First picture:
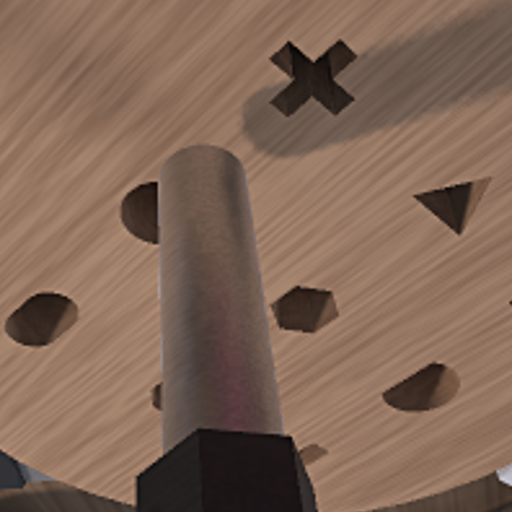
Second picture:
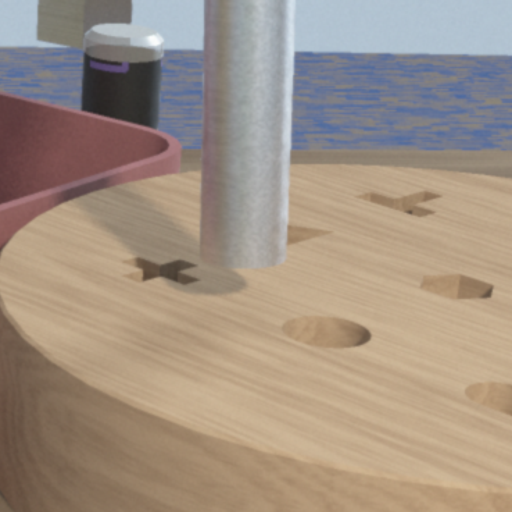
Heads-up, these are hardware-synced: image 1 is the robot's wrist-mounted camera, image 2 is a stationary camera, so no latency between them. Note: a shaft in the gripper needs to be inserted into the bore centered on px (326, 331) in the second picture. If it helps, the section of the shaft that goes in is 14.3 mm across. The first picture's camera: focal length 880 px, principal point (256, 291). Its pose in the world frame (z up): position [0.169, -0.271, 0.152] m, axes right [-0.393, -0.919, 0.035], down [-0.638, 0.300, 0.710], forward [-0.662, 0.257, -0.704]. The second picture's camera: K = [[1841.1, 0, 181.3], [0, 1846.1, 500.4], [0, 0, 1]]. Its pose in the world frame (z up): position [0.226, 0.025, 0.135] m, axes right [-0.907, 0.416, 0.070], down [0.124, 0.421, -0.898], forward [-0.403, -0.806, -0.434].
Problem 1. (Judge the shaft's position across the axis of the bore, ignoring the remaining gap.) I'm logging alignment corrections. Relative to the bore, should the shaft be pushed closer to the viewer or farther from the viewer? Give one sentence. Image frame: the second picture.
It should be pushed closer to the viewer.

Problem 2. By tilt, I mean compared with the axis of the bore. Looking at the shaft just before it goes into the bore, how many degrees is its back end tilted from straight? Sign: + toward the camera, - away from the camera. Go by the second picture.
-3.0°

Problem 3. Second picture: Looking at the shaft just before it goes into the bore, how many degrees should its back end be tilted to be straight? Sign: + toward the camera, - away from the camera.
+3.0°

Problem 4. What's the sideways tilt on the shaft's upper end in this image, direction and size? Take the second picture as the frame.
Left, 3.4°

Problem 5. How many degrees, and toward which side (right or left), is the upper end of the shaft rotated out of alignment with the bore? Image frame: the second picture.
3.4° to the left
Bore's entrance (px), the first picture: (161, 214)
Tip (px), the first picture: (202, 182)
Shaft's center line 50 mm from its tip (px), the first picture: (222, 429)
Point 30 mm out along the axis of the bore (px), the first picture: (153, 340)
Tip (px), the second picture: (242, 257)
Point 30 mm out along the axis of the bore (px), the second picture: (346, 150)
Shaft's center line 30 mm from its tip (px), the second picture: (248, 71)
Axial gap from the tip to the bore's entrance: 9.2 mm
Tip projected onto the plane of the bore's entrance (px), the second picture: (238, 309)
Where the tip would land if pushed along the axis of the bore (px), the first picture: (202, 148)
